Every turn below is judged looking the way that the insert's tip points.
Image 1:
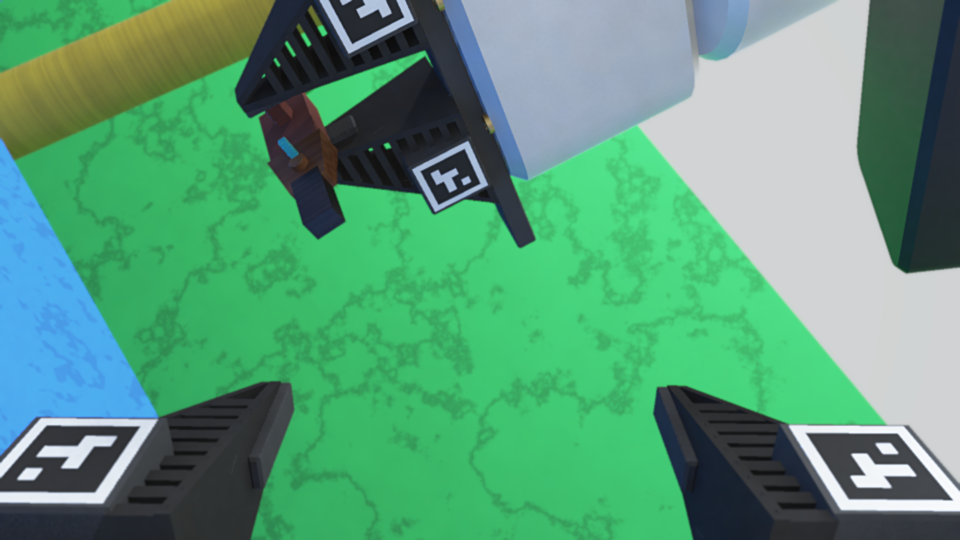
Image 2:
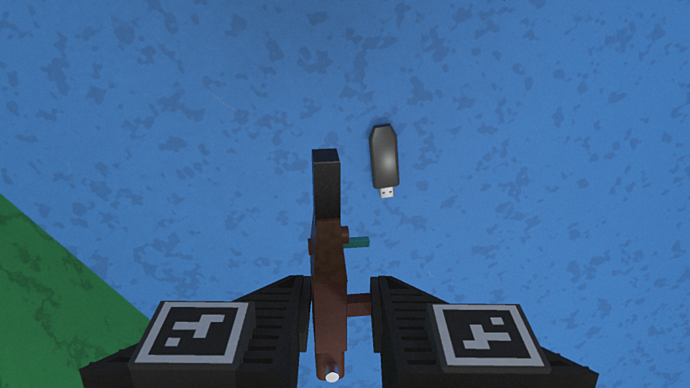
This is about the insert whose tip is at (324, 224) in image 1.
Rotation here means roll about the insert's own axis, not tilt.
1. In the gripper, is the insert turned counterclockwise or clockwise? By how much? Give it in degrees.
Clockwise, 6°
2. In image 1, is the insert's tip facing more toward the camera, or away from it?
Toward
